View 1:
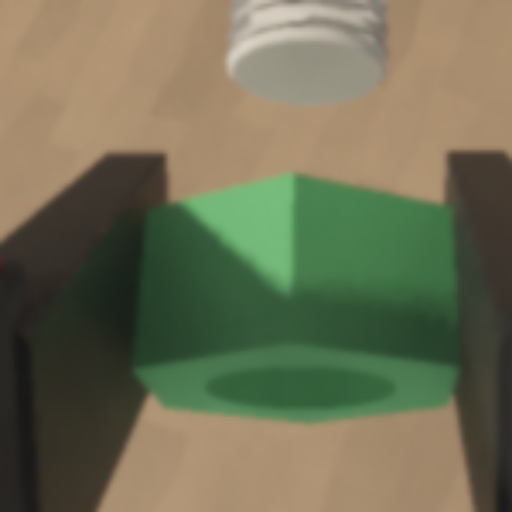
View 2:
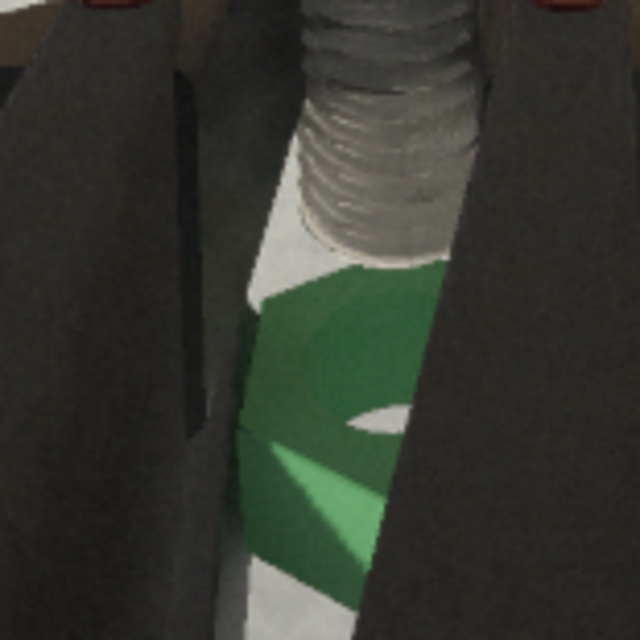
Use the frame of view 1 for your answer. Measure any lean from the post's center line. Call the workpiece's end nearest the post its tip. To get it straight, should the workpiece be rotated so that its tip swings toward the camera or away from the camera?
Toward the camera
